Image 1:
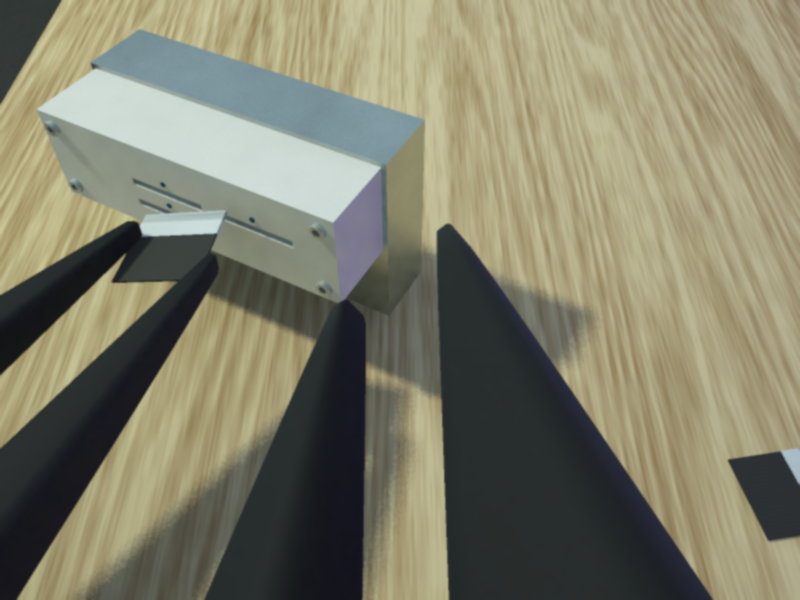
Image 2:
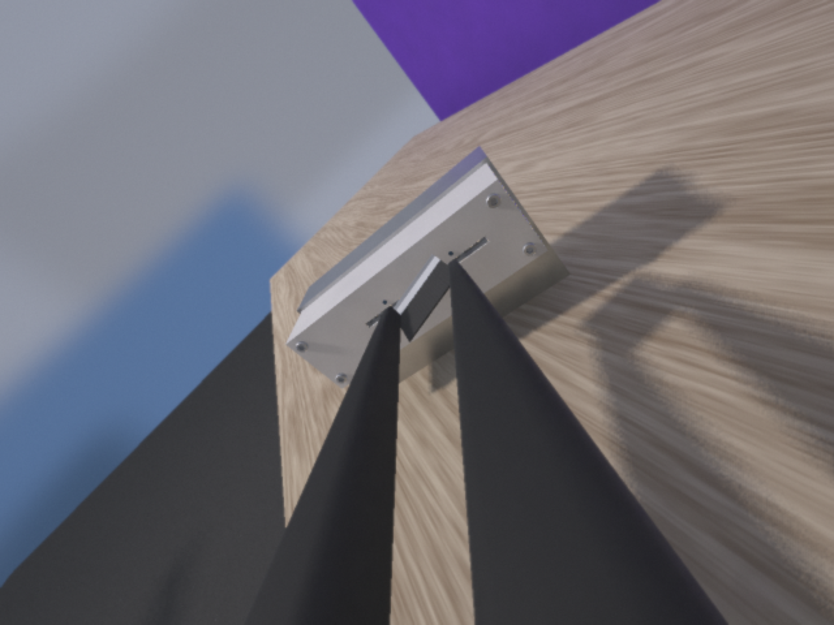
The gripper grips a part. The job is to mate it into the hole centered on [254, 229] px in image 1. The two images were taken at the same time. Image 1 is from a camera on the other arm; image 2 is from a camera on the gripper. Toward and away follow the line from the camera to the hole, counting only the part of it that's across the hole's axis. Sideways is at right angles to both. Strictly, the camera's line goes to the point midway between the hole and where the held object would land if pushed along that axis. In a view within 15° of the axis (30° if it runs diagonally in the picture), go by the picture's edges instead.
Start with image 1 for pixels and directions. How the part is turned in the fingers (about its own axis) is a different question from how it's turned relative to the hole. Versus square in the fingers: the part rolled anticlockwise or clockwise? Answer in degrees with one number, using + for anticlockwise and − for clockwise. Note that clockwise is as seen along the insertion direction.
11

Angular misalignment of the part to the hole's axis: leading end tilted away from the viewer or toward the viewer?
Away

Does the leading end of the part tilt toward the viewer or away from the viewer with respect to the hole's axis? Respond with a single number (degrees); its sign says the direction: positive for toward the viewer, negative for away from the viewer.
-12

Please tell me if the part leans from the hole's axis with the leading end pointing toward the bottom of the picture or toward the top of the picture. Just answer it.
Up

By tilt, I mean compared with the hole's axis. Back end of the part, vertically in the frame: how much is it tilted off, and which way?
16°, down

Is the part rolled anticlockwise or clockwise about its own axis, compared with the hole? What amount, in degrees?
Anticlockwise, 12°

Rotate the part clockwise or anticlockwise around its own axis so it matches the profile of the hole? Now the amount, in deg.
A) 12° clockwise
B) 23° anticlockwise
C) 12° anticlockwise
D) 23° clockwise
A

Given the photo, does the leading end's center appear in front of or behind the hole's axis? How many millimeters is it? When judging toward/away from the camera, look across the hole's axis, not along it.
Behind, 4.9 mm

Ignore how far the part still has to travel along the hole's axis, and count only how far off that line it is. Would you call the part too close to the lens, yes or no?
No

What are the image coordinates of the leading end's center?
[186, 213]

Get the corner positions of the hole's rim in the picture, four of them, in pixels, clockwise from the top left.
[217, 212], [291, 242], [292, 247], [218, 217]

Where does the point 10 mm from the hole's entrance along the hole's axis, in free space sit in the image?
[235, 249]

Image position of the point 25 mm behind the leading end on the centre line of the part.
[157, 272]

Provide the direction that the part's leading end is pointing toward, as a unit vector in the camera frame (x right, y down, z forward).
[0.15, -0.76, 0.64]

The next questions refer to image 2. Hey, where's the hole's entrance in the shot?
[457, 260]

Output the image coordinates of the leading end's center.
[412, 283]

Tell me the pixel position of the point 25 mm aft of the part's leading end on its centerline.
[431, 304]

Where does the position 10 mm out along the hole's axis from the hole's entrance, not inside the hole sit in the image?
[459, 271]

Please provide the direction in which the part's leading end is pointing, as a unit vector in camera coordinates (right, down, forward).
[-0.28, -0.32, 0.91]

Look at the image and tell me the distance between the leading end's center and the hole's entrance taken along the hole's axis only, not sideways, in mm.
10.3 mm

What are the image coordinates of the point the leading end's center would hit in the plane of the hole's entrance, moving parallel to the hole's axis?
[413, 271]

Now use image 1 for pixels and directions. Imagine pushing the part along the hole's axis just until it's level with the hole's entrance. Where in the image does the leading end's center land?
[206, 194]

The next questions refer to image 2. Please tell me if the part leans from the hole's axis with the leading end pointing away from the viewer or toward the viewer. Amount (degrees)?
Away, 11°

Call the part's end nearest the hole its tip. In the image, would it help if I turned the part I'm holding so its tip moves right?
Yes

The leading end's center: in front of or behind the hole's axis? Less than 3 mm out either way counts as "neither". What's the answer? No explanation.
Behind

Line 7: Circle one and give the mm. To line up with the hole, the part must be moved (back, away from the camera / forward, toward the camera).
Forward, toward the camera, 3.7 mm
